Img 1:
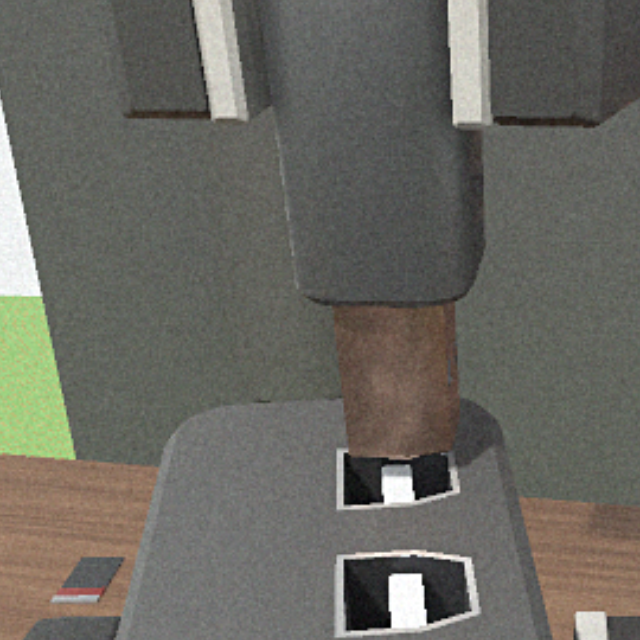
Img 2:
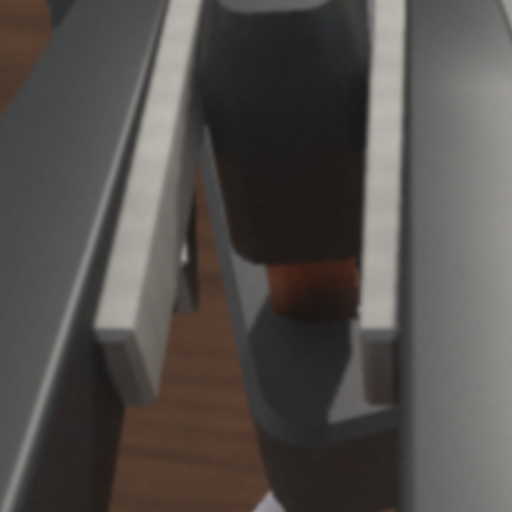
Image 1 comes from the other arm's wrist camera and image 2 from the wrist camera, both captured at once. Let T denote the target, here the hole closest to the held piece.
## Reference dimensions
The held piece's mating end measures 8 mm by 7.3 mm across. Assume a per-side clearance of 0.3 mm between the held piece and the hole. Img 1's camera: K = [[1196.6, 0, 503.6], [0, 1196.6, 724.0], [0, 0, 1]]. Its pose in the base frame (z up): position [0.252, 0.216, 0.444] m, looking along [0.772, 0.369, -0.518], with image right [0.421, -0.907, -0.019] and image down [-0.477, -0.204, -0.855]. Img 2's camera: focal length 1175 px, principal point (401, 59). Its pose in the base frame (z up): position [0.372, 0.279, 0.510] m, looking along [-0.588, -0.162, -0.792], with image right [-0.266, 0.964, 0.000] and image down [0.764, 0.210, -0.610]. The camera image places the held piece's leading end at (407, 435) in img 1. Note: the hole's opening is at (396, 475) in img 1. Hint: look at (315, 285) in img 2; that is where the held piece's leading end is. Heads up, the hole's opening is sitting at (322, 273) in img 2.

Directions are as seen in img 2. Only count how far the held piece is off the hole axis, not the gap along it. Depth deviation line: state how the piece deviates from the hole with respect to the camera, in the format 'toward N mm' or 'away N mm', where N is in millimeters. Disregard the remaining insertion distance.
toward 3 mm

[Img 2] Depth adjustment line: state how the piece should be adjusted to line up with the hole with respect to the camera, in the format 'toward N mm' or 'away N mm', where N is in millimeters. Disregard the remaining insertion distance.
away 3 mm

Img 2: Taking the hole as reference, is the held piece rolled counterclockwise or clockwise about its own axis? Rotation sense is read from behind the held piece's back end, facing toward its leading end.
clockwise

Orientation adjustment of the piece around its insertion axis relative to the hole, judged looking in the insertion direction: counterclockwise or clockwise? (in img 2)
counterclockwise

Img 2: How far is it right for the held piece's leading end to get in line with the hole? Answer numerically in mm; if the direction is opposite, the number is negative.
1
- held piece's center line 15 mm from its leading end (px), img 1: (391, 227)
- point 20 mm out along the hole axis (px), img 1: (375, 190)
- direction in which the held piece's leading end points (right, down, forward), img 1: [0.02, 0.77, 0.64]
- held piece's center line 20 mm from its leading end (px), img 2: (296, 130)
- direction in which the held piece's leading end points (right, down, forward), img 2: [0.02, 0.72, 0.70]
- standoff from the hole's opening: 2 mm
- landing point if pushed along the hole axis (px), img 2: (317, 298)
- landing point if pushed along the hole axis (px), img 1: (409, 459)

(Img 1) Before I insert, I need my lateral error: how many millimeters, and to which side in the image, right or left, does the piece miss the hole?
1 mm, right

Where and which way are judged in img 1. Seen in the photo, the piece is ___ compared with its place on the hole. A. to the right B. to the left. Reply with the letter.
A
